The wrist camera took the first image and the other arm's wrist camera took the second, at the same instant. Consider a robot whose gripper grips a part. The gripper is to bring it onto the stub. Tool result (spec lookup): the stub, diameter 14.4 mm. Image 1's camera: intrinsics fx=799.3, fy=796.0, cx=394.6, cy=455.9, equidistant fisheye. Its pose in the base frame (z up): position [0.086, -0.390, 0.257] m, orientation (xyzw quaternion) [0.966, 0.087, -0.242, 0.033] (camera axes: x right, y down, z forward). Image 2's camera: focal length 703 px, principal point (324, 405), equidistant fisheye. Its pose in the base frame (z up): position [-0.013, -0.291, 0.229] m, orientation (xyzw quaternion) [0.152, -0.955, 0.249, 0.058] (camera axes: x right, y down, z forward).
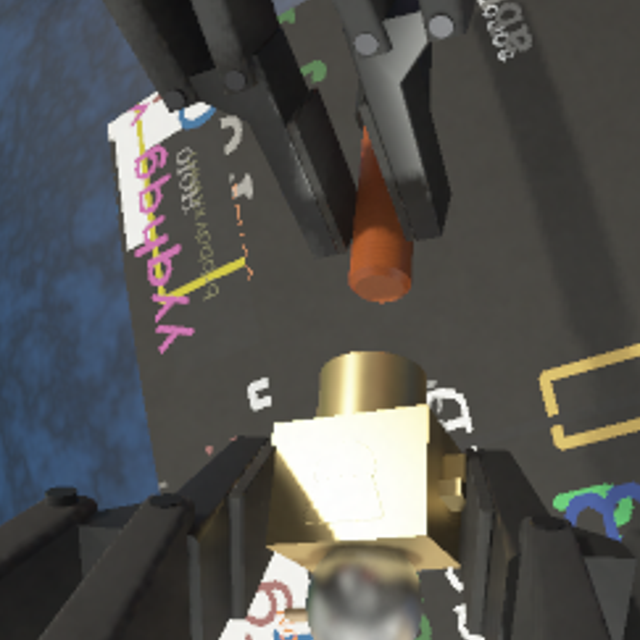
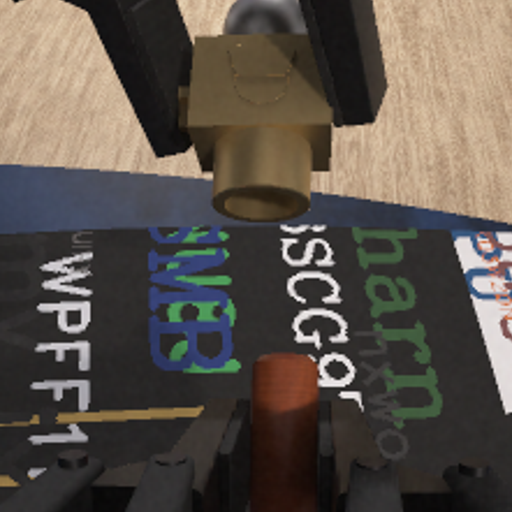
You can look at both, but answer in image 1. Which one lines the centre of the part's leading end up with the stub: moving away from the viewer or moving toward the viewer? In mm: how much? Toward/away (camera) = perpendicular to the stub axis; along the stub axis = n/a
away, 14 mm

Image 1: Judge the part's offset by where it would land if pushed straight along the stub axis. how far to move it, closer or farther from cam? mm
farther, 14 mm

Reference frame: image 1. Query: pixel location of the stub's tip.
(379, 289)

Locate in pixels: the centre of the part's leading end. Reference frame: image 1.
(373, 376)

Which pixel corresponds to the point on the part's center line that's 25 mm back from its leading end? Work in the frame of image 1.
(368, 497)

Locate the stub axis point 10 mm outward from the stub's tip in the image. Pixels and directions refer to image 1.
(377, 326)

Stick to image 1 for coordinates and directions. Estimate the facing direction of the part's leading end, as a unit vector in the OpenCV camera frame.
[0.03, -0.93, 0.37]

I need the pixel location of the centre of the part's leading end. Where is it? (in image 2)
(261, 205)

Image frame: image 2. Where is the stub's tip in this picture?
(285, 357)

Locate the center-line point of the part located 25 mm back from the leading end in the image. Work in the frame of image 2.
(264, 103)

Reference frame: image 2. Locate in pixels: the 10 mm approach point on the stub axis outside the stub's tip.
(286, 313)

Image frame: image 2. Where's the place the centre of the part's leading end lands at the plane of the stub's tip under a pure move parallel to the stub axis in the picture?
(255, 346)

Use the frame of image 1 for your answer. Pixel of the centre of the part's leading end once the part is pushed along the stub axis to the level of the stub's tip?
(382, 252)
